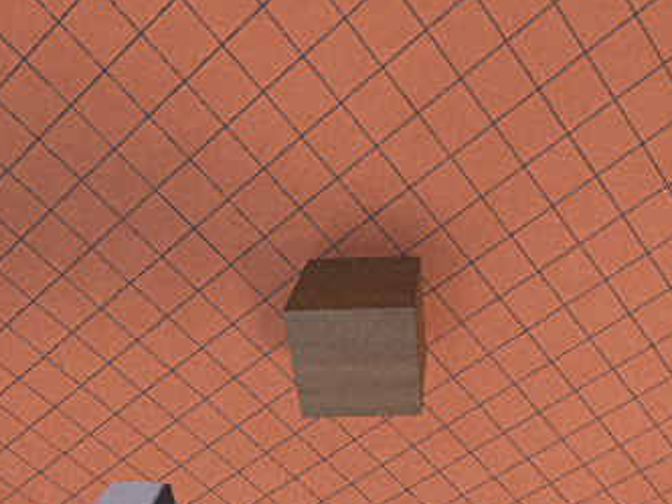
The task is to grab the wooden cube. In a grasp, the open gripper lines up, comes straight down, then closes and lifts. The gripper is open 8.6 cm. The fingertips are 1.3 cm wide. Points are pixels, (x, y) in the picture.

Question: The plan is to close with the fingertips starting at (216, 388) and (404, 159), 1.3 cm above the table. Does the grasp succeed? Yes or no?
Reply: No
